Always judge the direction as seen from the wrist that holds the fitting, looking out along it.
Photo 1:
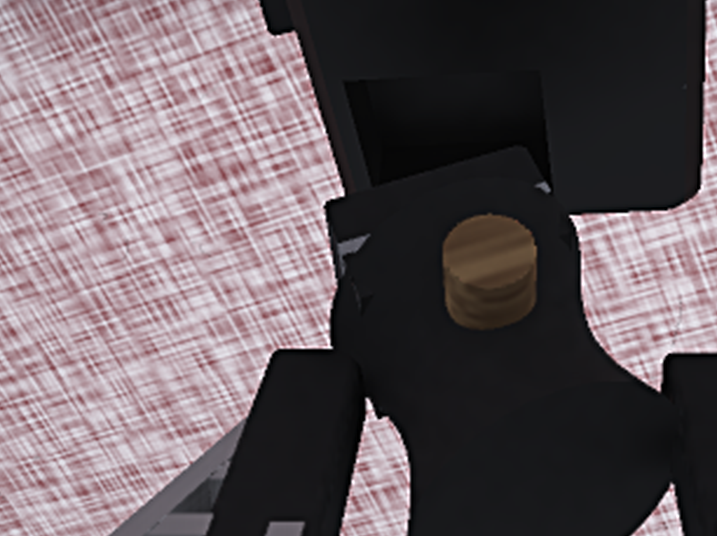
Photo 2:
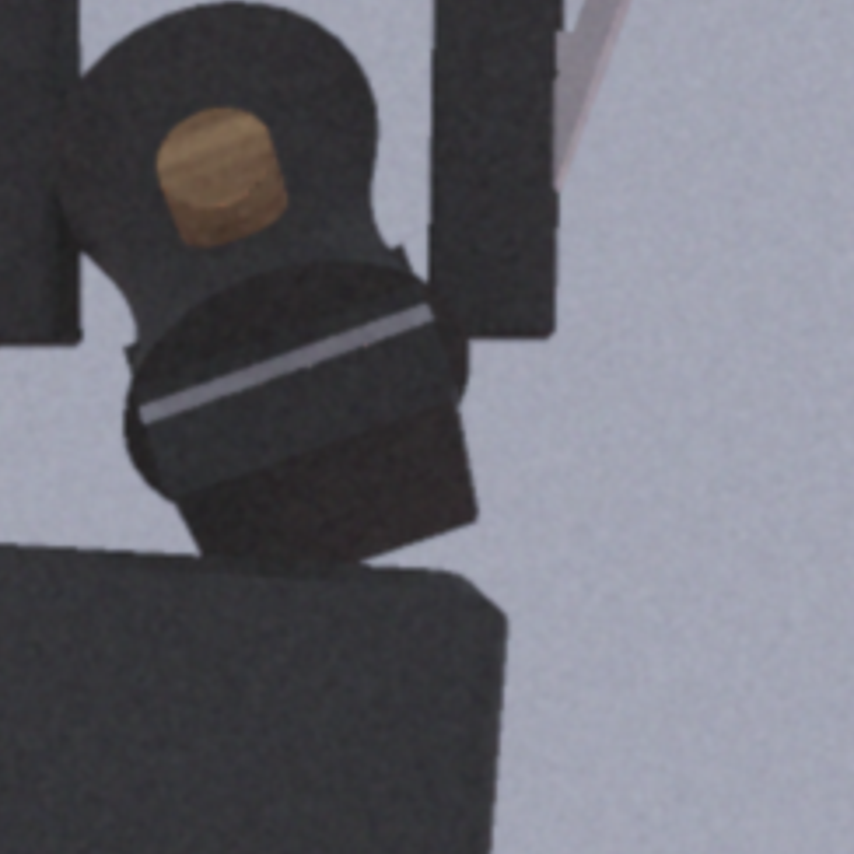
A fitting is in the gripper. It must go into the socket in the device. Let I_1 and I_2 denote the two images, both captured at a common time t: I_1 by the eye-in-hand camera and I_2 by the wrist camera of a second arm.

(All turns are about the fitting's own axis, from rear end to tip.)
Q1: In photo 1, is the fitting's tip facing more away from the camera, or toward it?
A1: Away
